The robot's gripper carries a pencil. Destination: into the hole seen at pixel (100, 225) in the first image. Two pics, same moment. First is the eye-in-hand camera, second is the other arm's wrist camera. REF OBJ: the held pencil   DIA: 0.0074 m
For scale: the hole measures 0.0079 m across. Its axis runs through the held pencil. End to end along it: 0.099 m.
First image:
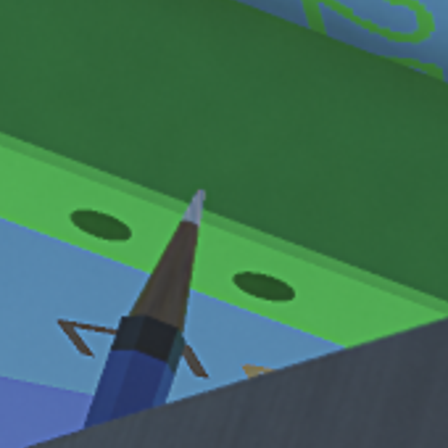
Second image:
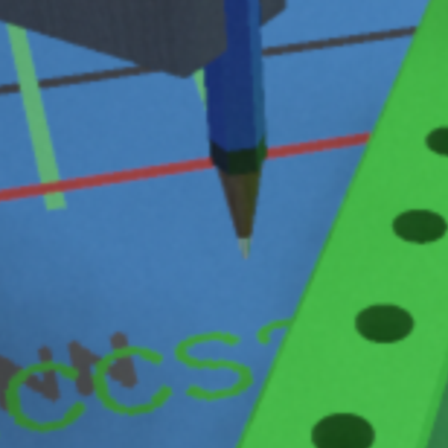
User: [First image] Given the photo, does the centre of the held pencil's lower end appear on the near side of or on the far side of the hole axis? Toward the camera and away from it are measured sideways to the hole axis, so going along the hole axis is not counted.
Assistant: Near side
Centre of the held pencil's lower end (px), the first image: (201, 191)
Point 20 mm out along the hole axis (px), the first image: (48, 377)
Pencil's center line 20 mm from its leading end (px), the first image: (143, 361)
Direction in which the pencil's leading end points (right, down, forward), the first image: [0.33, -0.93, 0.17]
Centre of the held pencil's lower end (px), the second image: (245, 257)
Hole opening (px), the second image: (384, 323)
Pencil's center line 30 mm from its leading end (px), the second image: (233, 69)
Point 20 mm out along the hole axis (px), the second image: (385, 201)
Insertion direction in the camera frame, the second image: [-0.02, 0.73, 0.69]
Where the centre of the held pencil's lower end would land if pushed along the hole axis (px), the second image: (246, 262)
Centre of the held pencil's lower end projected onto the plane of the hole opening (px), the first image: (204, 182)
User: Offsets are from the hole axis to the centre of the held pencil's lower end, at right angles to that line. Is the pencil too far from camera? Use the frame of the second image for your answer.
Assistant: Yes
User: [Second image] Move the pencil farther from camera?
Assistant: No
